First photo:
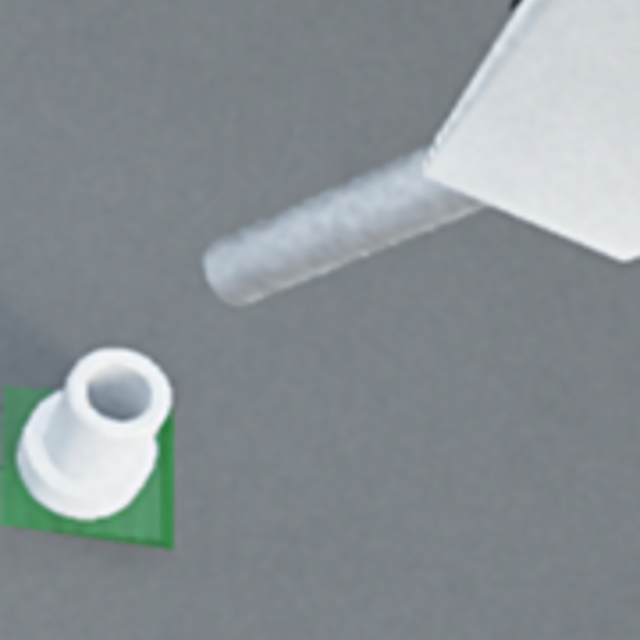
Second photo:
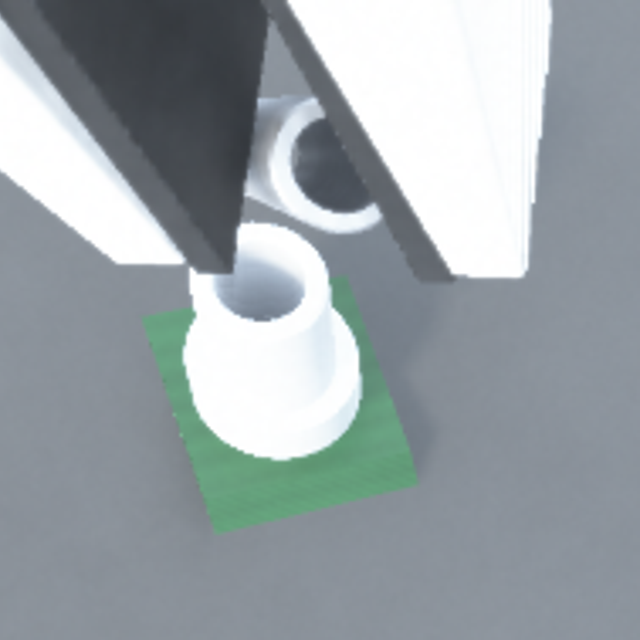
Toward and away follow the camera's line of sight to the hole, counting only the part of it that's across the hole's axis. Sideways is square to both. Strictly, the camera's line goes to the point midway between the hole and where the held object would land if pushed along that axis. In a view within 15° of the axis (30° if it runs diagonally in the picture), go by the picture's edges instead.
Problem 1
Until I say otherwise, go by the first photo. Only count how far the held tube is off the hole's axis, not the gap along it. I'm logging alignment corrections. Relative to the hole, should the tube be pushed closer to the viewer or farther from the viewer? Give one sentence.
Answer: It should be pushed closer to the viewer.

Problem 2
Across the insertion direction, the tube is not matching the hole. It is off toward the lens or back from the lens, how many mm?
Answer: Back from the lens, 3.0 mm.

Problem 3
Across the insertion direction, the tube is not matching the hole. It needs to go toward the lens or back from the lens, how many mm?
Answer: Toward the lens, 3.0 mm.

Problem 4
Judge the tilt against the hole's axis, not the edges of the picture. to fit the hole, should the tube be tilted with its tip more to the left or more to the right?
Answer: right

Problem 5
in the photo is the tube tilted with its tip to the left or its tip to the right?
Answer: left

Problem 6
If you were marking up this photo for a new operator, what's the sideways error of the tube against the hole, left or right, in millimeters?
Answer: Right, 3.7 mm

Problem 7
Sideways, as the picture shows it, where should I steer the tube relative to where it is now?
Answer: Further left
